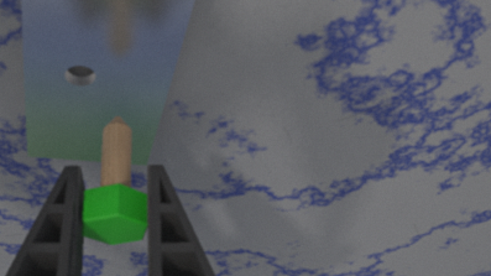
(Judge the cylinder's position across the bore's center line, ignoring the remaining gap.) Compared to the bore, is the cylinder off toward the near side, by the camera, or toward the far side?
Toward the far side, 3.3 mm.
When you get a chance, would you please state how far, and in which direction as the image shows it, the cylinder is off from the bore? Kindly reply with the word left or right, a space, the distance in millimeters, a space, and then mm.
right 11.7 mm
